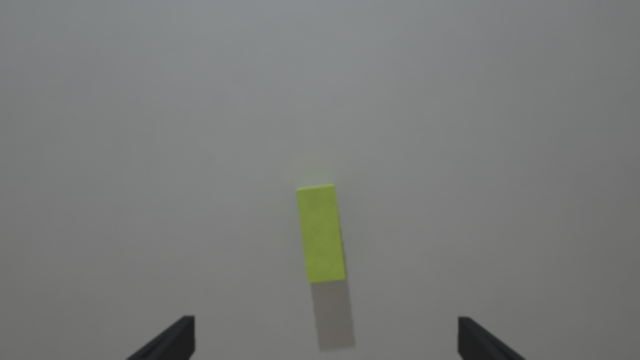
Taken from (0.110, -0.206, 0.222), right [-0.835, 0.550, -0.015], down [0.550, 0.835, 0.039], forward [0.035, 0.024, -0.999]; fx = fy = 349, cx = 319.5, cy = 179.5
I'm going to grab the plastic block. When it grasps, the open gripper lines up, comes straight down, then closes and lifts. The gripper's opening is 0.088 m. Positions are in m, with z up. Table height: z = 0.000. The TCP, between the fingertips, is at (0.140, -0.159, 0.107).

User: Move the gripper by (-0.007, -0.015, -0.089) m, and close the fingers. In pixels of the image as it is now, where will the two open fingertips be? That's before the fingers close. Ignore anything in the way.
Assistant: (247, 233) and (397, 233)

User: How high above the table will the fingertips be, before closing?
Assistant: 0.018 m

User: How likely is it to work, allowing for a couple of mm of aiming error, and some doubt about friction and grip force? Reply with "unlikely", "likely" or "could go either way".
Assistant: likely

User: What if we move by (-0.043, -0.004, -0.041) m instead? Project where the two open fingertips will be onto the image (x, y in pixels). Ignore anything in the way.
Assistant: (303, 231) and (501, 231)

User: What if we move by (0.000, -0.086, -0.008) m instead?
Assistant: (66, 121) and (315, 119)

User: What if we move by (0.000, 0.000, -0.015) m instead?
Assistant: (209, 314) and (442, 315)

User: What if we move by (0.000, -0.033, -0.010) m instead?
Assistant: (155, 245) and (398, 246)
